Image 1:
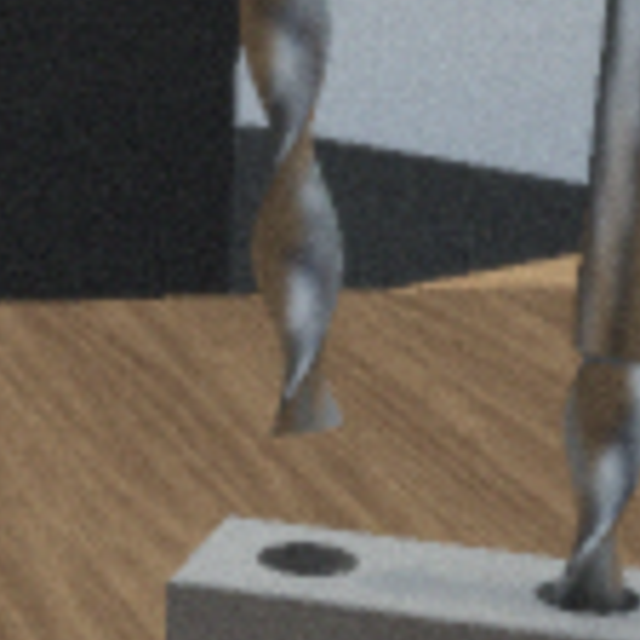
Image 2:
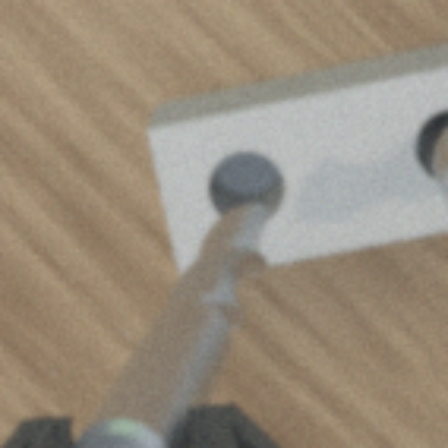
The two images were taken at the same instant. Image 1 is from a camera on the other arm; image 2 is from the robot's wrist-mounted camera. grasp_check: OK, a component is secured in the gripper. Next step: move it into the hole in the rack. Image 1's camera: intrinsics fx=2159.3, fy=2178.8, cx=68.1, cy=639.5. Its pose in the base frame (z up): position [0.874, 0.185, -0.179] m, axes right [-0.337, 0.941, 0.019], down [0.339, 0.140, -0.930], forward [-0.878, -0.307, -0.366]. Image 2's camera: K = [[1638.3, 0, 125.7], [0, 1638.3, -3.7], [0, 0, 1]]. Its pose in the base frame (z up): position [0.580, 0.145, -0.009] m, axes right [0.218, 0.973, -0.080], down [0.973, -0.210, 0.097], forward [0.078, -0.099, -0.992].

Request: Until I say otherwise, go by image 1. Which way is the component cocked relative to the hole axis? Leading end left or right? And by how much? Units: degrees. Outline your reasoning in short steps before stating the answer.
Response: Leading end at (306, 428)
30 mm back along its center line: (292, 162)
If it were straight, that would be at (322, 164)
The difference has a component of 30.4 px left
At about 9.05 px/mm, that's 30.4 / 9.05 = 3.4 mm
Its tail end leans asin(3.4 / 30) = 7° that way, so its leading end points right
=> 7 degrees right

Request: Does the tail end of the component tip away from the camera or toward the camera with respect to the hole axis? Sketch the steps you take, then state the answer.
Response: If it were straight, the component would be seen about 74° from end-on
It's seen about 77° from end-on
Its tail end leans 77 - 74 = 3° away from the camera, so its leading end points toward the camera
=> away
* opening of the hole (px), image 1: (307, 559)
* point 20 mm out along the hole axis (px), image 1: (317, 395)
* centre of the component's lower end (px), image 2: (247, 232)
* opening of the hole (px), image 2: (246, 188)
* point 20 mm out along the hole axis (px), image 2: (245, 218)
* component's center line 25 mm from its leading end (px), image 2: (223, 278)
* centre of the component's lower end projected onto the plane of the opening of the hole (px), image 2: (247, 207)
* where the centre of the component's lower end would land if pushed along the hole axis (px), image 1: (297, 566)

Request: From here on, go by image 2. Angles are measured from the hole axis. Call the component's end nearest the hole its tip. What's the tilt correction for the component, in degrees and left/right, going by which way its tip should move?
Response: 7° left

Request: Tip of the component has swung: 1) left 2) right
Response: 2

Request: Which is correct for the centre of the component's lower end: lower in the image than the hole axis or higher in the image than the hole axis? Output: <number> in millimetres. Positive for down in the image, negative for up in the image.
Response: 3.0

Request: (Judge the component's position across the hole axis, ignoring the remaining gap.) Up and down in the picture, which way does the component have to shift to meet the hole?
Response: Up
